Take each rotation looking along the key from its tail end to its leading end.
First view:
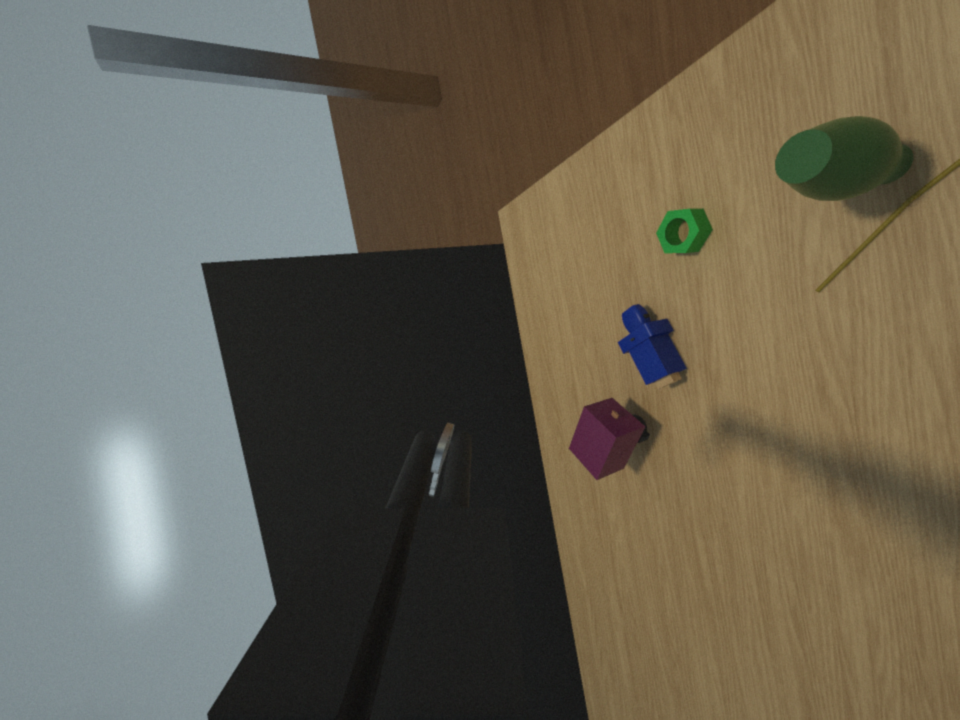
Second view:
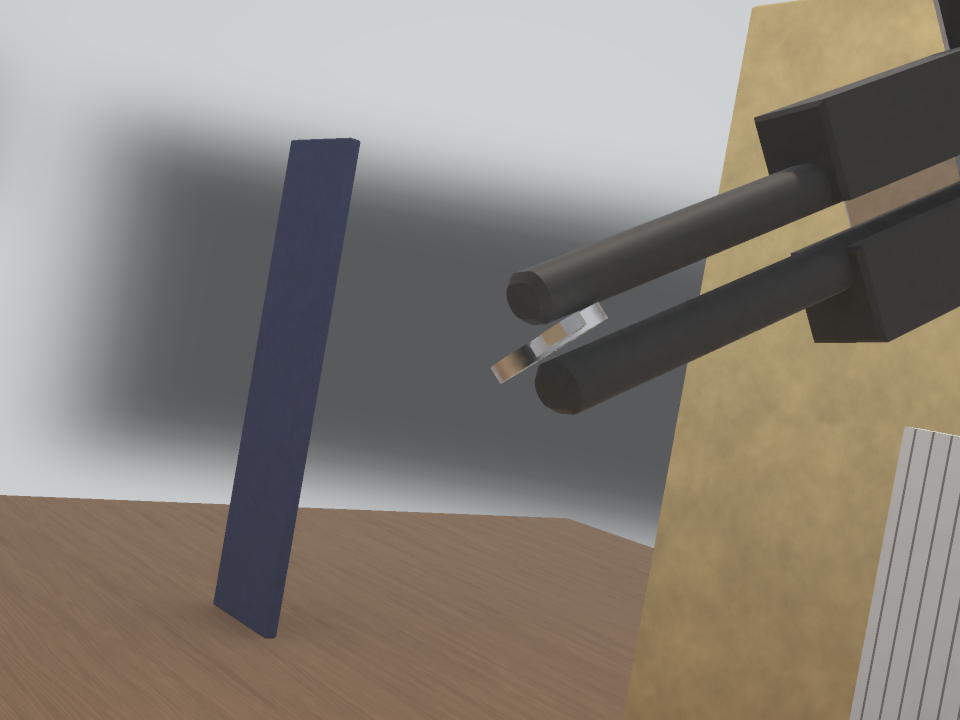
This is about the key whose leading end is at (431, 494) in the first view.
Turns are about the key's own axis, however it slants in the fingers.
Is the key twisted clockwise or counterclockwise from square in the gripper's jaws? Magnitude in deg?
clockwise, 13°
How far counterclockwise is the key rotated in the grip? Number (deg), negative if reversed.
-13
